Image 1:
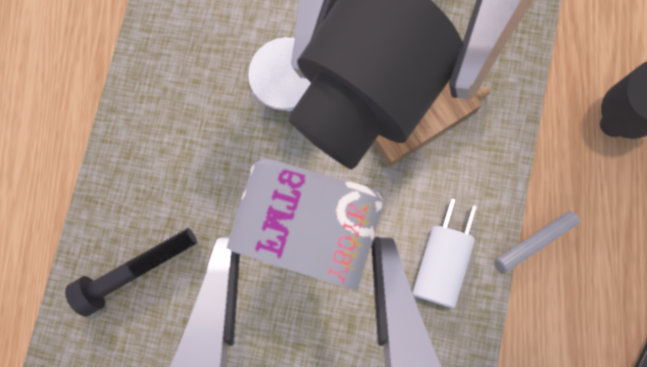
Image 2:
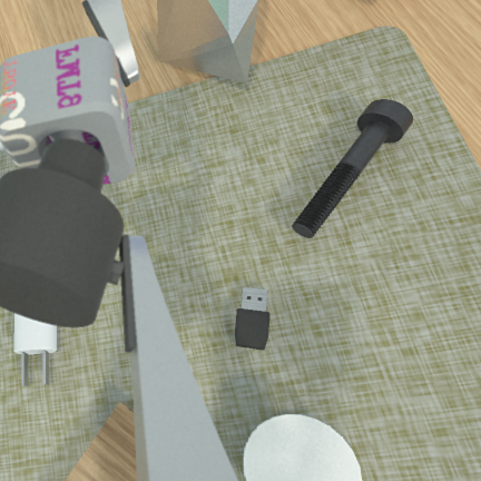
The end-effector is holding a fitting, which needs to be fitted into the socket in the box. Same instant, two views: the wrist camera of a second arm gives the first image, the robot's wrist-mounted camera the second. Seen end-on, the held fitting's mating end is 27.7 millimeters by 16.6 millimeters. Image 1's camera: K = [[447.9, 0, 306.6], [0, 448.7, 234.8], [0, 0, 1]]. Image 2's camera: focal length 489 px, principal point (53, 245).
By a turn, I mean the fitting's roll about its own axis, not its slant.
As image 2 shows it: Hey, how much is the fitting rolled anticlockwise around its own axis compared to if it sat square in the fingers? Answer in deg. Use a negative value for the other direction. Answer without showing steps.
0
